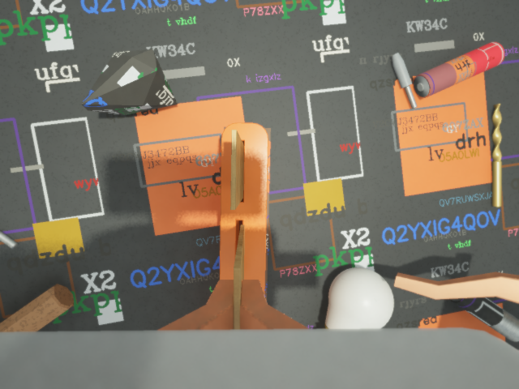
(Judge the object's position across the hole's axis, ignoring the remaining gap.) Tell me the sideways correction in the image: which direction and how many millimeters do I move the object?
Left, 2.6 mm

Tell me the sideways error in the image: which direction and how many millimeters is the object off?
Right, 2.6 mm

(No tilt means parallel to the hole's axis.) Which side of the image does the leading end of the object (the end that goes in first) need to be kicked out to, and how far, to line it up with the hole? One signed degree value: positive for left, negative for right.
-2°

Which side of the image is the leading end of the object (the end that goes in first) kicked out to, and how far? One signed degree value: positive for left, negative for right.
2°

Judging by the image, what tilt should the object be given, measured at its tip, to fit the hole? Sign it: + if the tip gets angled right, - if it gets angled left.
2°
